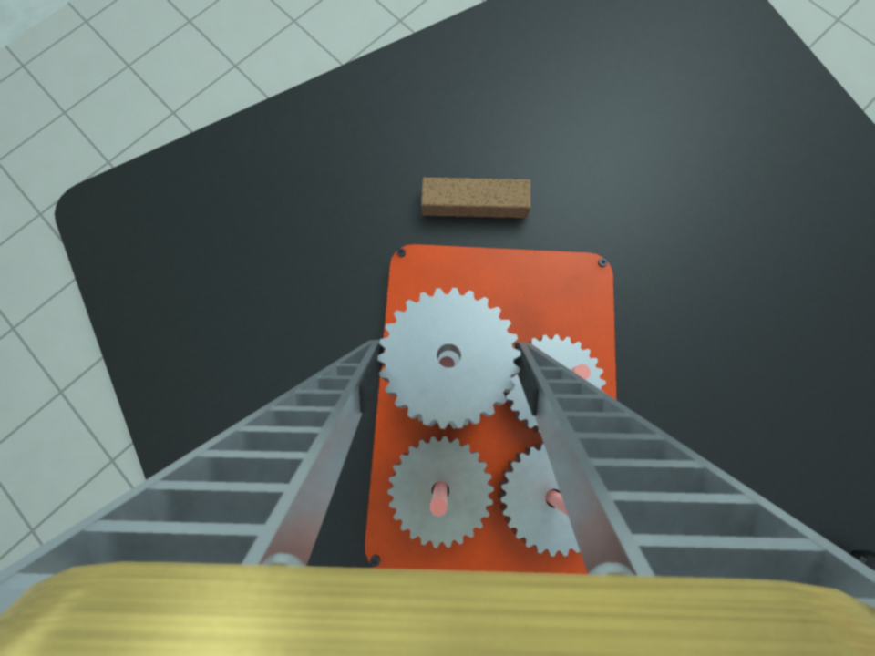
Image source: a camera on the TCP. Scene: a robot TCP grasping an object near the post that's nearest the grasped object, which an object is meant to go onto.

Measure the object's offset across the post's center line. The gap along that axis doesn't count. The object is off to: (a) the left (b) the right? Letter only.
b
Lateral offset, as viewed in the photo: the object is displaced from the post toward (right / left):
Right
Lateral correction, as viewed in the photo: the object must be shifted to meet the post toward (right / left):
Left
